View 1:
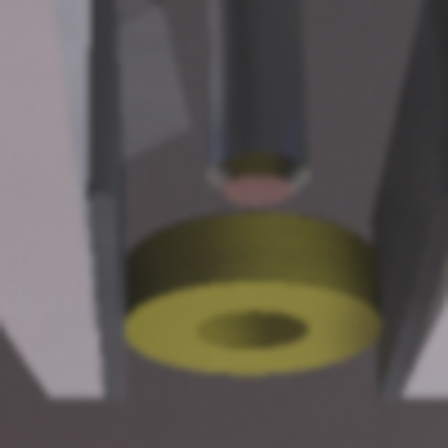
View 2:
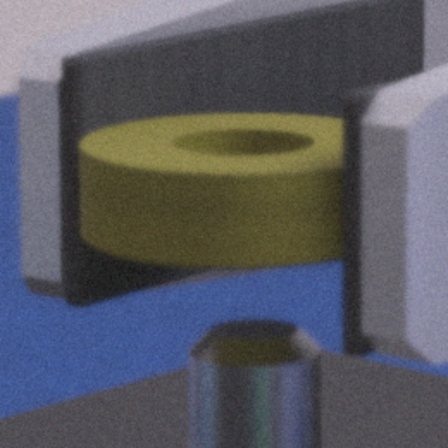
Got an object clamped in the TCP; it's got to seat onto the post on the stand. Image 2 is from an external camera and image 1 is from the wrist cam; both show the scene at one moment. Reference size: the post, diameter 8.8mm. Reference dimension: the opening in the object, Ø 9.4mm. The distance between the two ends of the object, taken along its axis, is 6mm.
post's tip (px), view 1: [257, 190]
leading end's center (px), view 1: [251, 261]
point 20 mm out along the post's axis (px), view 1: [262, 414]
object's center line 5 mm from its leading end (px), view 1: [252, 317]
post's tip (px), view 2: [254, 328]
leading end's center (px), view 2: [243, 234]
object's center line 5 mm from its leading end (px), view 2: [243, 160]
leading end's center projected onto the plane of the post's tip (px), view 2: [244, 328]
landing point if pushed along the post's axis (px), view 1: [250, 192]

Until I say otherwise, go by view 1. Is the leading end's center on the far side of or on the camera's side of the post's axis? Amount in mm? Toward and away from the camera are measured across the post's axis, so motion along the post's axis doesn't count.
far side, 0.2 mm

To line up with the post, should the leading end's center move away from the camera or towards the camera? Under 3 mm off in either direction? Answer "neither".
neither

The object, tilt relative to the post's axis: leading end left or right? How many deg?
0°

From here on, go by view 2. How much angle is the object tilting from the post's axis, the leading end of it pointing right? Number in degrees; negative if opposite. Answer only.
0
